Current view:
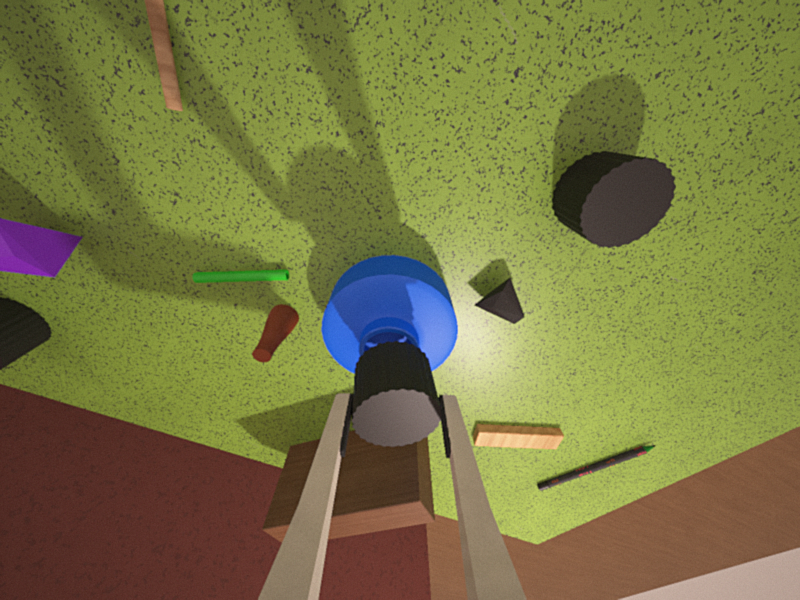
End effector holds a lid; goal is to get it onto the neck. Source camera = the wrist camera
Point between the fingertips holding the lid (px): (396, 396)
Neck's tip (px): (389, 352)
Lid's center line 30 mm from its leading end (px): (397, 419)
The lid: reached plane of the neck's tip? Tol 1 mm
No
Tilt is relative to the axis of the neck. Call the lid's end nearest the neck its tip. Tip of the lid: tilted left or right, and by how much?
Left by 5°
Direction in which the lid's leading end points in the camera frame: [-0.09, -0.53, 0.84]
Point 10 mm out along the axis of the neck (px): (388, 364)
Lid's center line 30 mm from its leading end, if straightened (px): (391, 419)
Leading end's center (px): (392, 370)
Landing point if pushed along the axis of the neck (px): (393, 353)
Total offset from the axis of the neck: 2.5 mm
